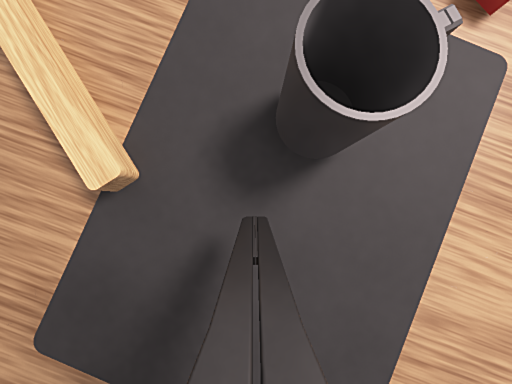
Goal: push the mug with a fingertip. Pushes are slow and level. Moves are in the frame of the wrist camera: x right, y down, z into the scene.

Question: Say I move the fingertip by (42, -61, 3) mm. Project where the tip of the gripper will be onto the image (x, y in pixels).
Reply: (322, 121)

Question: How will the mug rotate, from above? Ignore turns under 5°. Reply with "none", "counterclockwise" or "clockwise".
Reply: none

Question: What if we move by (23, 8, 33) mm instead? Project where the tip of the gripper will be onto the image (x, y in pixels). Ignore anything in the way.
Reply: (285, 224)

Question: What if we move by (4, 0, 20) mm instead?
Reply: (260, 216)

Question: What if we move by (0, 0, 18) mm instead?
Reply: (254, 216)

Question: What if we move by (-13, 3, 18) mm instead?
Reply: (236, 221)
